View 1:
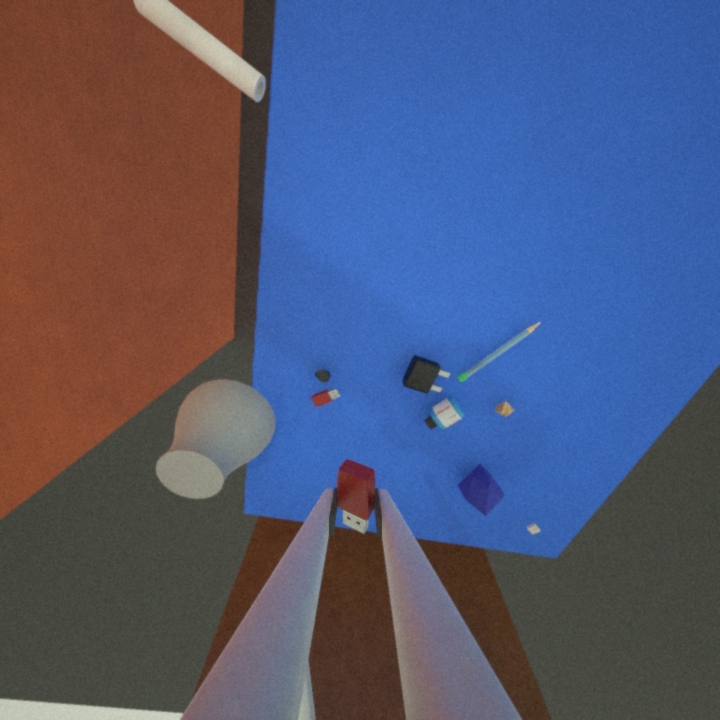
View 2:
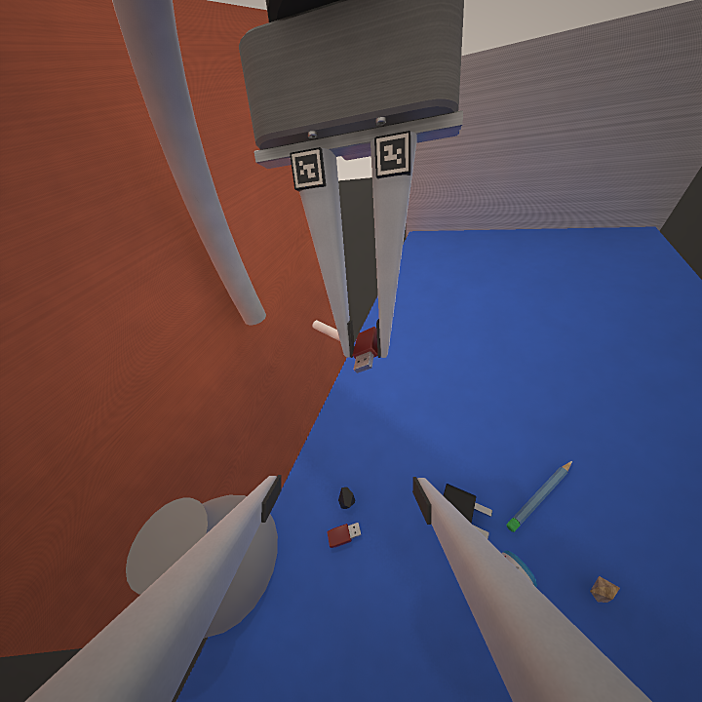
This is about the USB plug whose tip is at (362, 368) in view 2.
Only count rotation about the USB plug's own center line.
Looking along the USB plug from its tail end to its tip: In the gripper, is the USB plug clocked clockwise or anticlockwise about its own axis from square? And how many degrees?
clockwise, 27°
